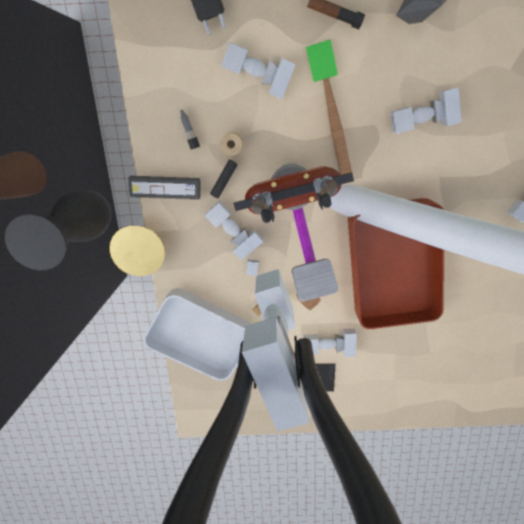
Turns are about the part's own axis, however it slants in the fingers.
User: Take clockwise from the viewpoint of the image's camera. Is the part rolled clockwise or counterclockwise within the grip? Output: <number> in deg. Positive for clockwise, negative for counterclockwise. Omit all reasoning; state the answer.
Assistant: -18
